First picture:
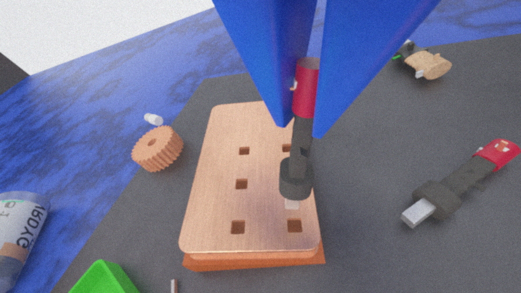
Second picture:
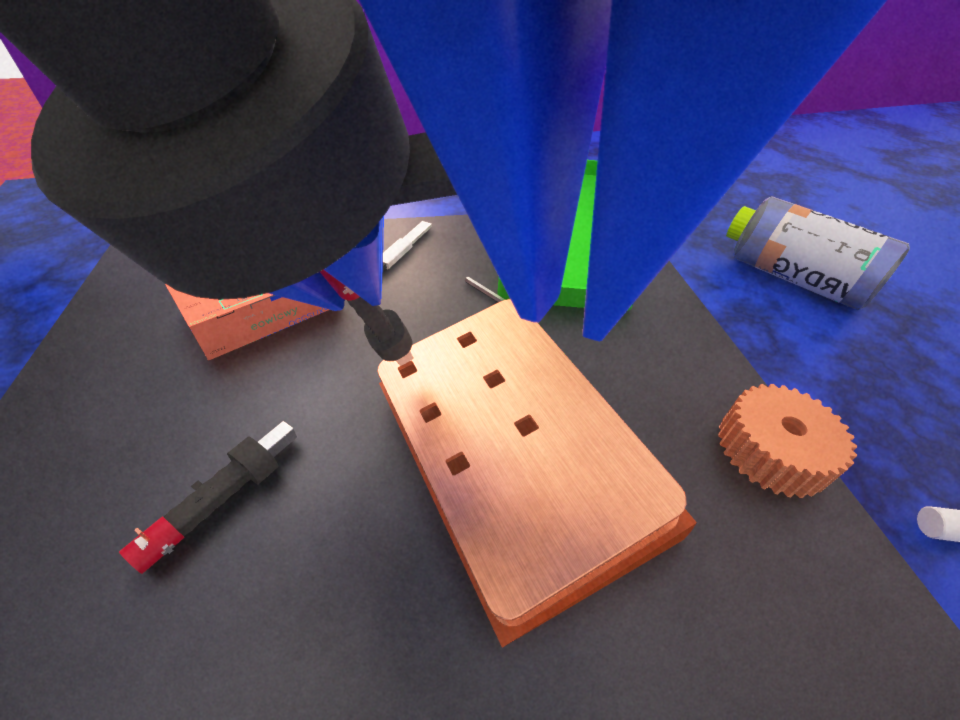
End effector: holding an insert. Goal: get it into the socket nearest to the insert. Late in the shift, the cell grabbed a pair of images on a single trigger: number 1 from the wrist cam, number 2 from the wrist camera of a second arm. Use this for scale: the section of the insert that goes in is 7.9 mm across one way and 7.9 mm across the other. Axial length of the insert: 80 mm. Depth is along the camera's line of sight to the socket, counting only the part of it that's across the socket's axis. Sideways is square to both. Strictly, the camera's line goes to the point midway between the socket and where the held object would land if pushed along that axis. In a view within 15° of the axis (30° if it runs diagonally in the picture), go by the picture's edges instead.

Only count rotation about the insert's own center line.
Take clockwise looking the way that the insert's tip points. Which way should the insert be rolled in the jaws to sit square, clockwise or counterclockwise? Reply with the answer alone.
clockwise
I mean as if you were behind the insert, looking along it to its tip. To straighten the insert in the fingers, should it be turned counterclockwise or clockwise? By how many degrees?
clockwise, 24.6°
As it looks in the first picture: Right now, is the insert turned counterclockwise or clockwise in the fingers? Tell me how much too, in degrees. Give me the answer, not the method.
counterclockwise, 24.6°
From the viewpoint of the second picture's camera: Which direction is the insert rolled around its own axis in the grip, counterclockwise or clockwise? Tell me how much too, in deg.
counterclockwise, 24.6°
